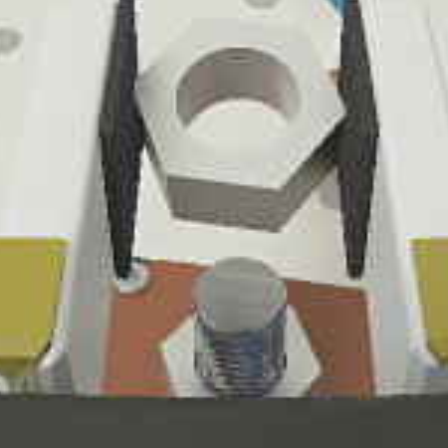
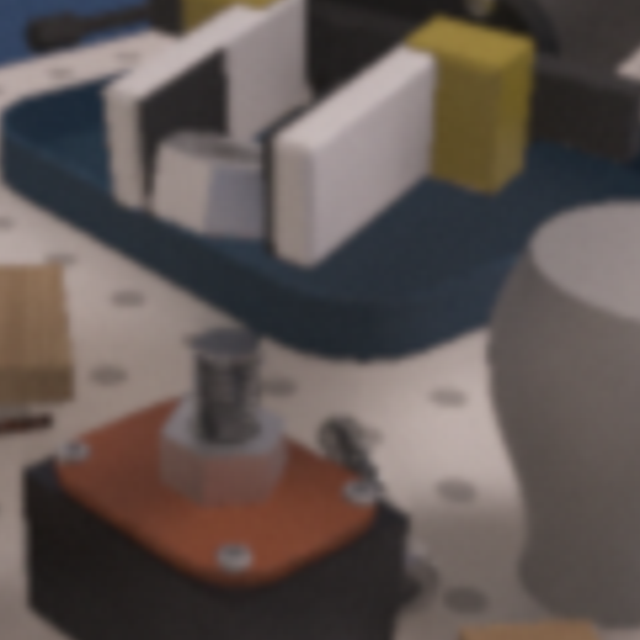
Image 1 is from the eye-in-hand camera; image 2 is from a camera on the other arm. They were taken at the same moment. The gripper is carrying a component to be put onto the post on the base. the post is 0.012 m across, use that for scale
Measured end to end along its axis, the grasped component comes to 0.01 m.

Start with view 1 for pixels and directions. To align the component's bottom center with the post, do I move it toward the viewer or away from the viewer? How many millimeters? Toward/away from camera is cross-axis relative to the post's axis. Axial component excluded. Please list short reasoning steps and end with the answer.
View 1: bottom at (239, 148), post at (239, 293)
View 2: bottom at (219, 218), post at (228, 342)
Let g be the gap along the axis, d the offset away from view 1's camera, and s the offset to the right in view 1
s ≈ 0.2 mm
In view 1 it looks 15.7 mm out along the axis: 0.55 g + 0.83 d = 15.7
In view 2 it looks 18.9 mm out along the axis: 0.88 g - 0.39 d + 0.26 s = 18.9
Solving: g = 23.0 mm, d = 3.7 mm
So: 3.7 mm toward
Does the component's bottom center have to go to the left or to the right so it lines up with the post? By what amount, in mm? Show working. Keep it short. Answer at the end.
Bottom at (239, 148), post at (239, 293)
Gap along the axis ≈ 22.8 mm
Pushed straight on, it lands at (240, 269)
Its miss has a component of 1.8 px to the right
Scale that way ≈ 8.1 px/mm
Offset = 1.8 / 8.1 = 0.2 mm
So: 0.2 mm left
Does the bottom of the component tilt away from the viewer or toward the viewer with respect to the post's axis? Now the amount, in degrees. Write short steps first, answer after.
If it were straight, the component would be seen about 41° from end-on
It's seen about 30° from end-on
Its top leans 41 - 30 = 11° toward the viewer, so its bottom points away from the viewer
So: 11 deg away
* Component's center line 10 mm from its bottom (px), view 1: (237, 99)
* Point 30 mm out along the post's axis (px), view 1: (237, 129)
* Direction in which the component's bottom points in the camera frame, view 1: [0.02, 0.54, 0.84]
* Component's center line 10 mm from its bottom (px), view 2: (230, 153)
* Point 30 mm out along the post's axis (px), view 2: (236, 167)
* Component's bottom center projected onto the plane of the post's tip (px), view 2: (214, 350)
